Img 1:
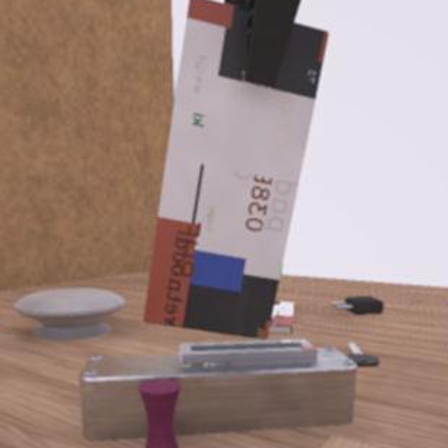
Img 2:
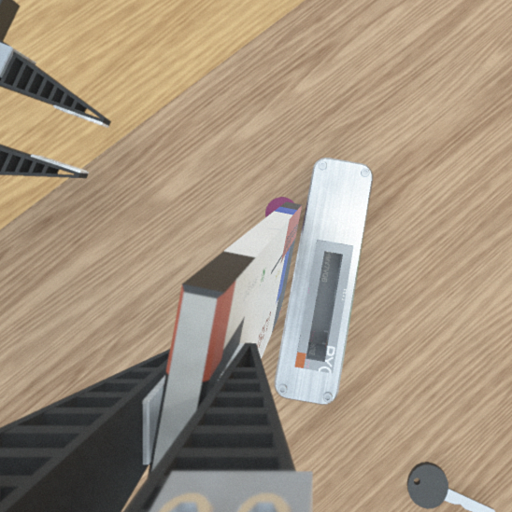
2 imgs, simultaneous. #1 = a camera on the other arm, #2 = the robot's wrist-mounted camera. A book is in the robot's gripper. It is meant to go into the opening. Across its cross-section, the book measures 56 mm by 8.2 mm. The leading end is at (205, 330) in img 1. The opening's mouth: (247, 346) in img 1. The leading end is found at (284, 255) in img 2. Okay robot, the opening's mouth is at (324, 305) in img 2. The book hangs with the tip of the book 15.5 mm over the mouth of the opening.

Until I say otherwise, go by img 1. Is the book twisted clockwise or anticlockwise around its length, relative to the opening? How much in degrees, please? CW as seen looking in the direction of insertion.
1° clockwise

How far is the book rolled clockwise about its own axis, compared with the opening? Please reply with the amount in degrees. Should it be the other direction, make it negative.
1

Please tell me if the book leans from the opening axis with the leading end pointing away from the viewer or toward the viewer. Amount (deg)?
1° toward

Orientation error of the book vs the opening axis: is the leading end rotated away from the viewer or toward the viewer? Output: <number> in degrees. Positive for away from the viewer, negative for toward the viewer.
-1

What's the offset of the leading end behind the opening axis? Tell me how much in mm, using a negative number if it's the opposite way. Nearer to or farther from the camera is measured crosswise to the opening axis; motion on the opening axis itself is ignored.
-28.8

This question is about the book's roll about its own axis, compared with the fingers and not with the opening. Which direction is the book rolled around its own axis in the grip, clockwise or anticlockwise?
Clockwise

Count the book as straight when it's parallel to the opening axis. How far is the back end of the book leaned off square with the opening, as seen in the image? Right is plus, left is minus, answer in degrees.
10°

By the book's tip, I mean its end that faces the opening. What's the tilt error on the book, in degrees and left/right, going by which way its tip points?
10° left

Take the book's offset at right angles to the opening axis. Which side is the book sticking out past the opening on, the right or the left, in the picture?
left

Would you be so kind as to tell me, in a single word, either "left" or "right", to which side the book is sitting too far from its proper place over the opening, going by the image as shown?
left

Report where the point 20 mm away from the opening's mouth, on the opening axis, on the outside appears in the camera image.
(247, 308)

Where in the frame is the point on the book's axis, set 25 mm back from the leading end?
(215, 275)

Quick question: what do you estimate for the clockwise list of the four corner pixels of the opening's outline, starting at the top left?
(189, 345), (298, 342), (304, 347), (191, 351)

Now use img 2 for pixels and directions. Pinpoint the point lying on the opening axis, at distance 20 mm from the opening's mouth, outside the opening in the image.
(323, 314)

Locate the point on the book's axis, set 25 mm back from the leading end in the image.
(275, 270)

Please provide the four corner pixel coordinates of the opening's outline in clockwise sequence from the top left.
(324, 250), (343, 254), (324, 362), (305, 358)

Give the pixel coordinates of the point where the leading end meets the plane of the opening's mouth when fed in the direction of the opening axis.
(287, 253)

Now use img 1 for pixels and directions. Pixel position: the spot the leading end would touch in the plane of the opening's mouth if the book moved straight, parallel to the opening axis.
(205, 362)

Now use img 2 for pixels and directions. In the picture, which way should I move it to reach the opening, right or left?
right

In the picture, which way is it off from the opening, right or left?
left

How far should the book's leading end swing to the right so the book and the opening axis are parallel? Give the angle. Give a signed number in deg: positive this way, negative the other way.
-2
